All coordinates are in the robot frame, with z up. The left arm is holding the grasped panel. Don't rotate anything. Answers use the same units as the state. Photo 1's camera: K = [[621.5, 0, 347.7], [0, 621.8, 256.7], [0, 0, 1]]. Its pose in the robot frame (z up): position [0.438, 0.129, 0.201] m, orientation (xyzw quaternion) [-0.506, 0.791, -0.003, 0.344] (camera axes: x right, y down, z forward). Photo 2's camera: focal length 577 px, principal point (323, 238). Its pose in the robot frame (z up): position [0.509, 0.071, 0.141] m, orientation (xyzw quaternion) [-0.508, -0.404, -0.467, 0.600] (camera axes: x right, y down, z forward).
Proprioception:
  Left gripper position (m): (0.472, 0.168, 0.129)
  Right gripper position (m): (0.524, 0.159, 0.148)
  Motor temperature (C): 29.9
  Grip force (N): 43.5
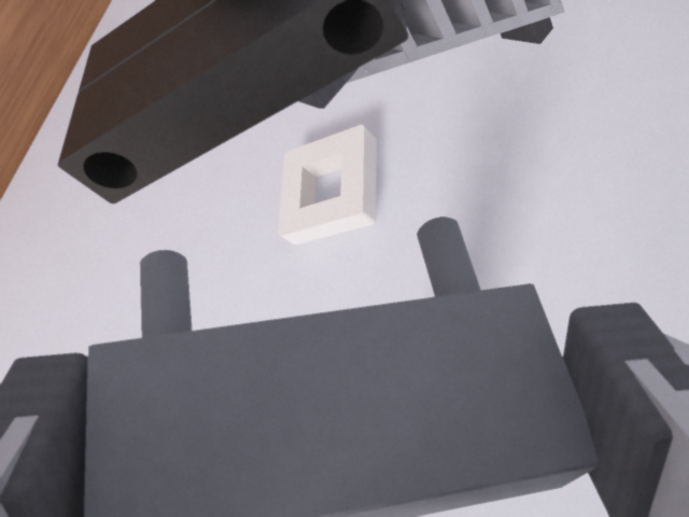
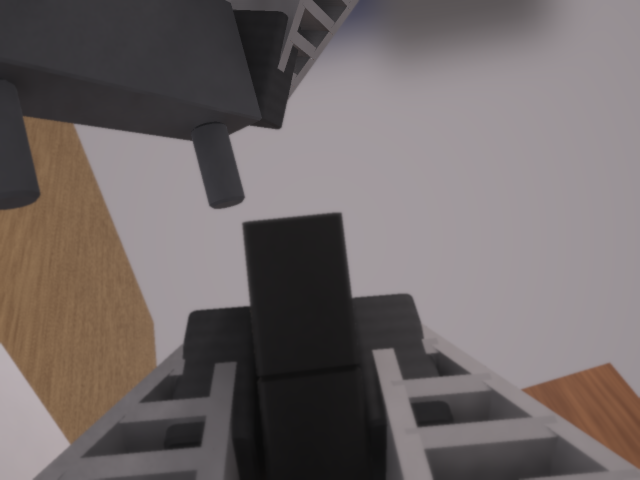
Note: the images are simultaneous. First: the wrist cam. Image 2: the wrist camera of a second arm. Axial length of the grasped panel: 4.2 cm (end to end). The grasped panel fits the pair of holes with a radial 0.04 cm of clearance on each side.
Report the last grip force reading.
43.5 N
